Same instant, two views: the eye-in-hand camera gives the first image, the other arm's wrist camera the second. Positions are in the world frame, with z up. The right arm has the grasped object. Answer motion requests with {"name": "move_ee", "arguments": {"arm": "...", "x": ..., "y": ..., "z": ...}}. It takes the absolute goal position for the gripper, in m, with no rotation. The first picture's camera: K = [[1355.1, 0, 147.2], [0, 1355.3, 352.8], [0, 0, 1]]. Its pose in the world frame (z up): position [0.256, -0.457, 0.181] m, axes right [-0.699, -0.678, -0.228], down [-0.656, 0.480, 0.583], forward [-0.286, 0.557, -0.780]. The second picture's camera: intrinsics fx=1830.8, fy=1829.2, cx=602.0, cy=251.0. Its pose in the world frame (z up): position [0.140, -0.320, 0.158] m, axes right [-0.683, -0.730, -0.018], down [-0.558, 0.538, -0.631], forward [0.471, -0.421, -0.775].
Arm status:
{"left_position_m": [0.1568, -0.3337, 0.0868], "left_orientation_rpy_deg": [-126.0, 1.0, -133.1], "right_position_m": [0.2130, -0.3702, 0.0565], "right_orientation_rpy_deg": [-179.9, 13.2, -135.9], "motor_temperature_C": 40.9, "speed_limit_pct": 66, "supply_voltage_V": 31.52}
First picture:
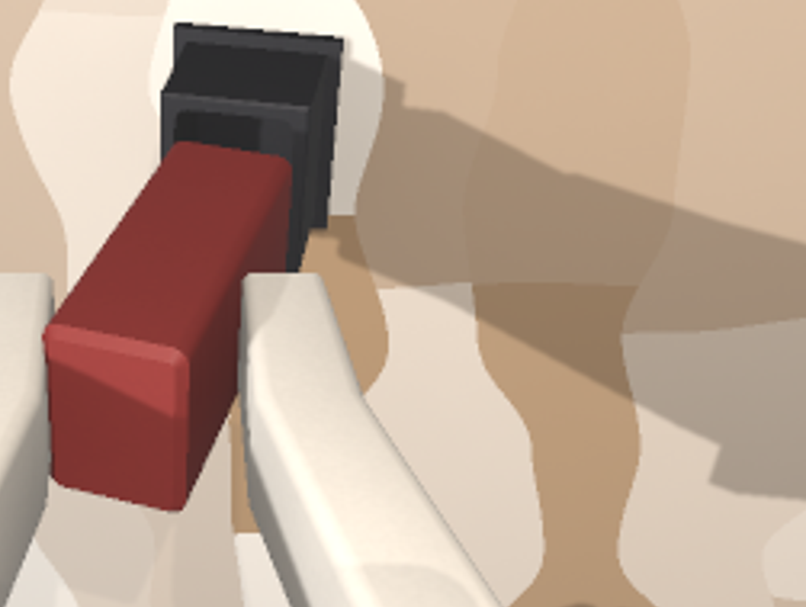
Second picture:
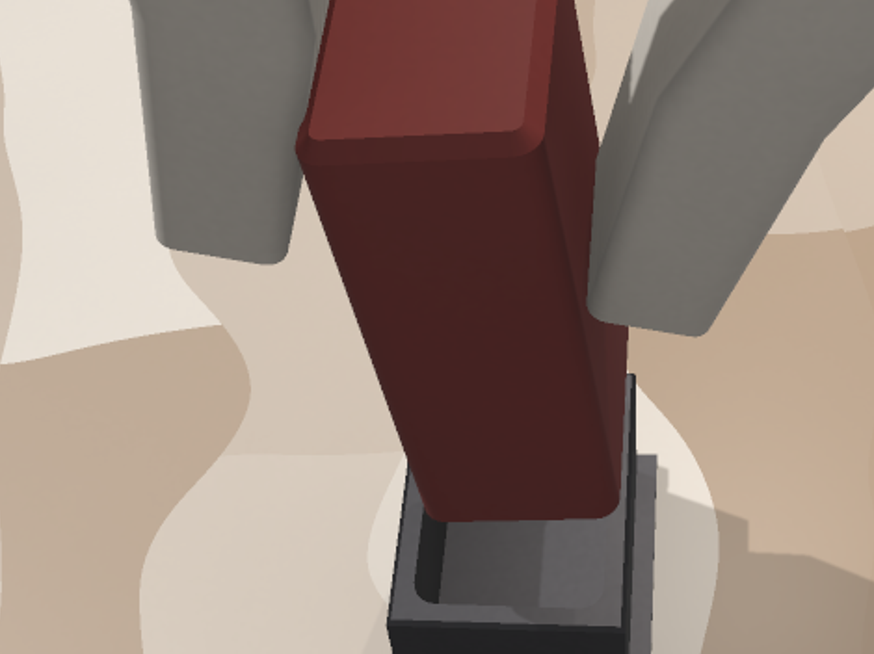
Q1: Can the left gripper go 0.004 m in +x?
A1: {"name": "move_ee", "arguments": {"arm": "left", "x": 0.1608, "y": -0.3337, "z": 0.0868}}
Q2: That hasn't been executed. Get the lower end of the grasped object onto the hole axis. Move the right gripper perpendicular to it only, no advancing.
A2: {"name": "move_ee", "arguments": {"arm": "right", "x": 0.2134, "y": -0.3680, "z": 0.0565}}
